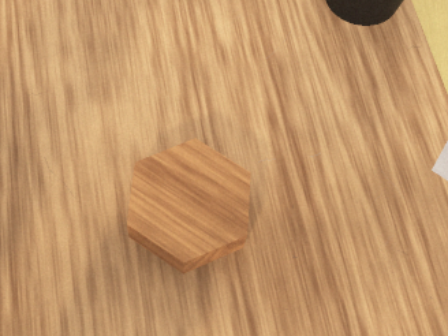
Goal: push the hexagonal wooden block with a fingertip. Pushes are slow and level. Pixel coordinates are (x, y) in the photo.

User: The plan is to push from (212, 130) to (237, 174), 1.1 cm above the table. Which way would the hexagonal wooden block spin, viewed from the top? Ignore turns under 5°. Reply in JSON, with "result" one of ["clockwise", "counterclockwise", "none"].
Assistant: {"result": "clockwise"}
